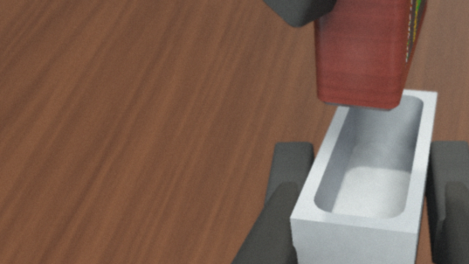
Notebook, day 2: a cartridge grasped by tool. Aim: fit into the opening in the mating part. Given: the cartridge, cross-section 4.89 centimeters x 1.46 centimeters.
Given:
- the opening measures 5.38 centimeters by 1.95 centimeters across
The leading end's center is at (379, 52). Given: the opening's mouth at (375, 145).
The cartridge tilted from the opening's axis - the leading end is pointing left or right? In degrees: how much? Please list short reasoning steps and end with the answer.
Leading end at (379, 52)
10 mm back along its center line: (381, 1)
If it were straight, that would be at (381, 1)
The difference has a component of 0.6 px right
At about 5.19 px/mm, that's 0.6 / 5.19 = 0.1 mm
Its rear end leans asin(0.1 / 10) = 1° that way, so its leading end points left
Answer: left, 1 deg

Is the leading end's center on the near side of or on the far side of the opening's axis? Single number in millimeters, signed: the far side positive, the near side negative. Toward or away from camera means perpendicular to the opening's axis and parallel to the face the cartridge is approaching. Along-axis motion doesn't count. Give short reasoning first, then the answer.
Leading end at (379, 52), opening at (375, 145)
Gap along the axis ≈ 24.0 mm
Pushed straight in, it lands at (376, 150)
Its miss has a component of 5.7 px to the near side
Scale that way ≈ 2.28 px/mm
Offset = 5.7 / 2.28 = 2.5 mm
Answer: -2.5

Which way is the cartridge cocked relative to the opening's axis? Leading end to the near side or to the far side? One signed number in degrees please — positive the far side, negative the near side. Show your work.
If it were straight, the cartridge would be seen about 67° from end-on
It's seen about 66° from end-on
Its rear end leans 67 - 66 = 1° to the near side, so its leading end points to the far side
Answer: +1

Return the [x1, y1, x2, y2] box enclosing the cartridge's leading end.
[323, 8, 421, 112]

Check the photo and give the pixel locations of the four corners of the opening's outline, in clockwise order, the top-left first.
(356, 90), (425, 96), (403, 221), (308, 210)

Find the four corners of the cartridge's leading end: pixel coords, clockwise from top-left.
(370, 8), (421, 13), (391, 112), (323, 104)

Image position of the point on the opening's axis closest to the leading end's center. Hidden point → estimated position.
(378, 47)

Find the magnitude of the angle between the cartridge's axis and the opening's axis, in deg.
2 deg
